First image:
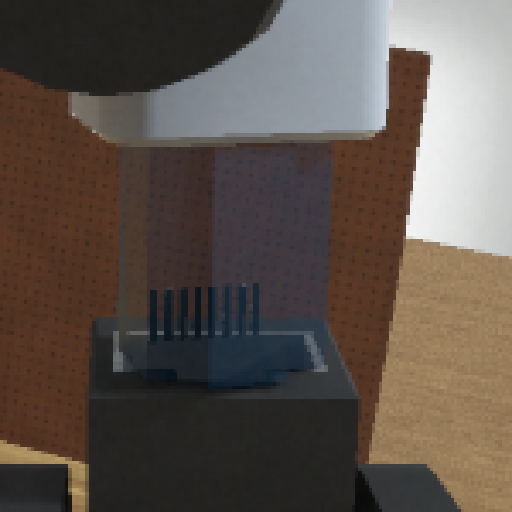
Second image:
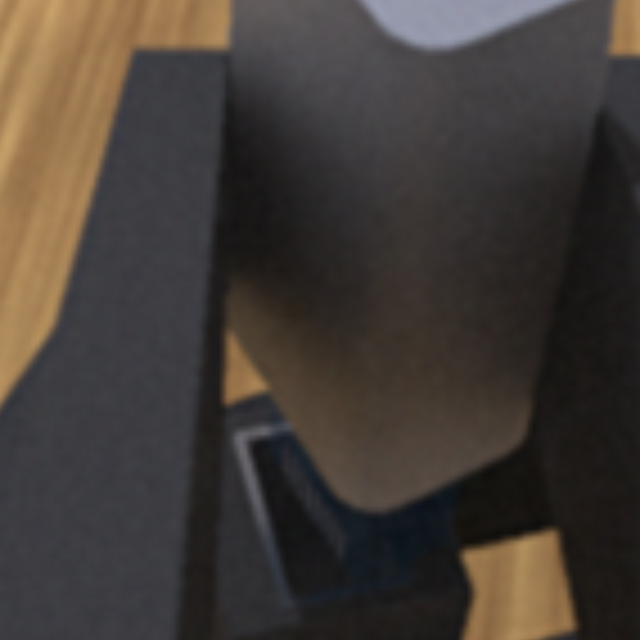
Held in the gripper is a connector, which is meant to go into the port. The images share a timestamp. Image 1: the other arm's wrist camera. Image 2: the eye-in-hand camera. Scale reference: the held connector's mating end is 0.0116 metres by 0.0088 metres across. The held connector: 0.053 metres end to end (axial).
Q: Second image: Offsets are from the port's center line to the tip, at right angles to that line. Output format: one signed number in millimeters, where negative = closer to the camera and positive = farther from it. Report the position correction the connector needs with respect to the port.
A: -1

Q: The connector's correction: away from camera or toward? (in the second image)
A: Toward the camera.

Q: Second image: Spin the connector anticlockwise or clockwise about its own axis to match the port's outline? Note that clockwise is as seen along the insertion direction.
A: clockwise

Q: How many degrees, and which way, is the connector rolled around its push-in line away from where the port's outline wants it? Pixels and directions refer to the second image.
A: 15° counterclockwise.

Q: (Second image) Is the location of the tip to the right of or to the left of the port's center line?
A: right

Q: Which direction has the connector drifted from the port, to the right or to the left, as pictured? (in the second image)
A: It has drifted to the right.

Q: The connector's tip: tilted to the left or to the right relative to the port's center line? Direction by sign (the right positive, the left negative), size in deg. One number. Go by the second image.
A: 0
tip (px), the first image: [220, 361]
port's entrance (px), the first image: [216, 351]
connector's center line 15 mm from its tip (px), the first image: [225, 126]
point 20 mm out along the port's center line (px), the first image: [223, 43]
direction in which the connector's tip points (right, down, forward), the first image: [-0.01, 0.97, 0.25]
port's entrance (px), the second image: [320, 506]
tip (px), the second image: [356, 497]
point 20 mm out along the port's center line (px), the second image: [337, 332]
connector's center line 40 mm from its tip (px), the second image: [405, 89]
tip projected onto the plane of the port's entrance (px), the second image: [356, 498]
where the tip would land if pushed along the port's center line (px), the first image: [220, 363]
